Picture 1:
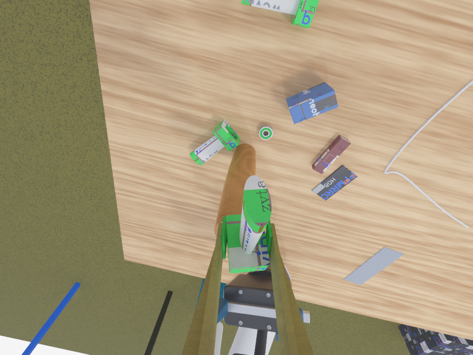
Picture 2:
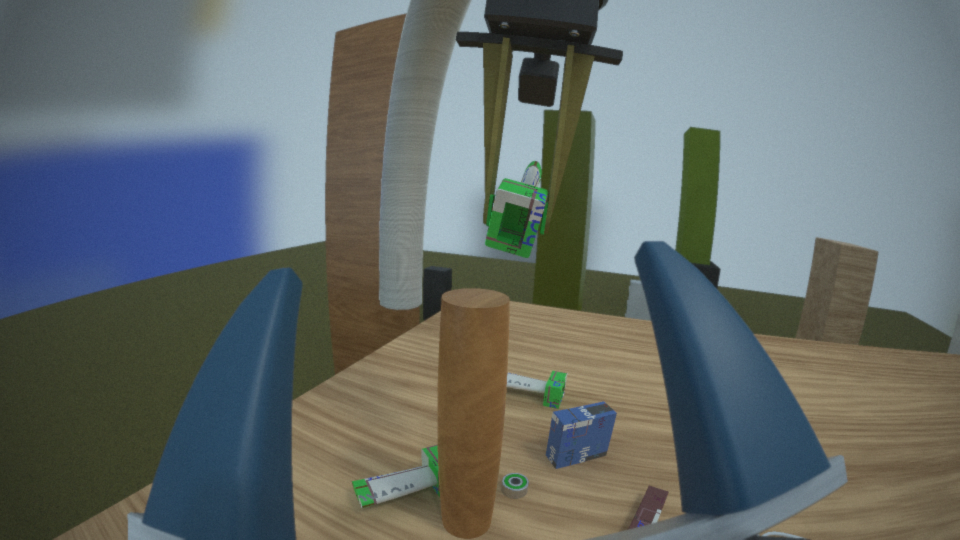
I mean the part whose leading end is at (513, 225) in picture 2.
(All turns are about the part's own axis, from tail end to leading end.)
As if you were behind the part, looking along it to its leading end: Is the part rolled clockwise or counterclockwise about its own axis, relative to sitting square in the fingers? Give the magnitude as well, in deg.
7° counterclockwise
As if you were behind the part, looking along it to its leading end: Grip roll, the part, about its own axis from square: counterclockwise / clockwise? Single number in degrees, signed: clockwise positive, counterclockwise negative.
-7
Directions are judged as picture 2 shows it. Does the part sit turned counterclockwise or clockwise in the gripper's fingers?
clockwise
